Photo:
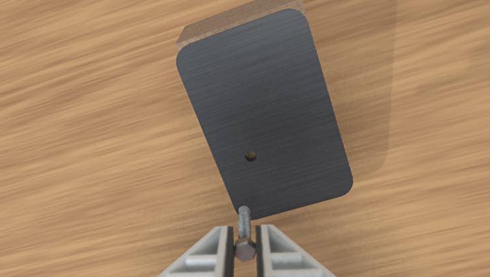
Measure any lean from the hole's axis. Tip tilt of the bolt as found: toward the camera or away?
As found, the tip is tilted 3° away from the camera.
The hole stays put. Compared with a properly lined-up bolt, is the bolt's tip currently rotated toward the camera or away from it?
The tip is rotated 3° away from the camera.
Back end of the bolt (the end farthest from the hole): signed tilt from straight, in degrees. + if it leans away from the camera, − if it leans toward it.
-3°
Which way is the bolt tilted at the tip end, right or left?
Left
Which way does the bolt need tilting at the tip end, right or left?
Right
